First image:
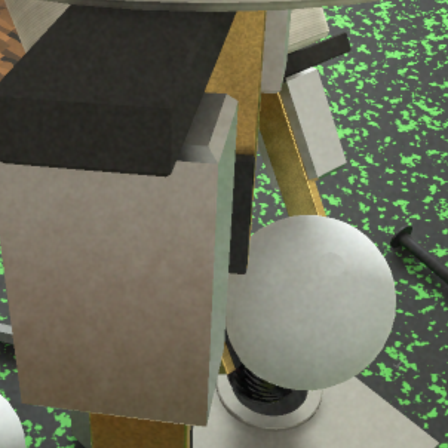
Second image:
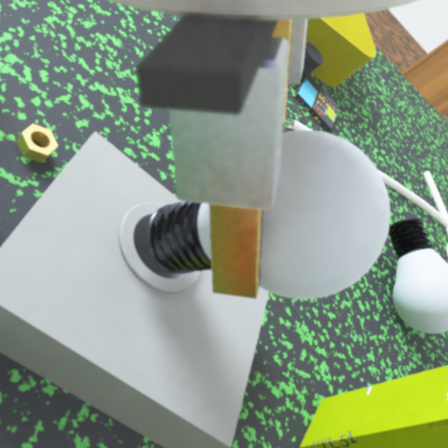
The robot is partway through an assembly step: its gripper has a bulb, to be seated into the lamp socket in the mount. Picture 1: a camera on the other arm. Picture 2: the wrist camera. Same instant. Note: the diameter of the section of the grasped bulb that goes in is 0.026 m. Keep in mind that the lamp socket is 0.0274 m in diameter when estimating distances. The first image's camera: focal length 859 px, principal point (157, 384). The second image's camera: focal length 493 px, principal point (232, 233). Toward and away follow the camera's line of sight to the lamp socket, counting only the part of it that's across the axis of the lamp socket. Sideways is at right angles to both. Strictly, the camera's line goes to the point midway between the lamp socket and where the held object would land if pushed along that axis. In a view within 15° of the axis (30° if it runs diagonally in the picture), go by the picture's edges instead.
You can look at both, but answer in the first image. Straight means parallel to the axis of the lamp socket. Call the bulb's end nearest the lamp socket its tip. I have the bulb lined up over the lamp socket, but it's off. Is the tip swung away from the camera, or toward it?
Away from the camera.

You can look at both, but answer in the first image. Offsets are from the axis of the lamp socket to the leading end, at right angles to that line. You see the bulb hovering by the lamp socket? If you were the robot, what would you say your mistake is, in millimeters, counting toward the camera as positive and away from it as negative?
+2.7 mm

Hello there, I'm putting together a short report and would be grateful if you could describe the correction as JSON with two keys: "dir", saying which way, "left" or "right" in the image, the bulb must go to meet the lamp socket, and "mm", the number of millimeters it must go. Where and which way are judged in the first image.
{"dir": "right", "mm": 4.0}

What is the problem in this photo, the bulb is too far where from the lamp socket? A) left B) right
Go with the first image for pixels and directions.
A

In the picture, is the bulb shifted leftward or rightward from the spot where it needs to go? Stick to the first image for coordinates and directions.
It's shifted leftward.

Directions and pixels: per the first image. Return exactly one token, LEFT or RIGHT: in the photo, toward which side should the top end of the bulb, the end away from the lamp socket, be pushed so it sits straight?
LEFT
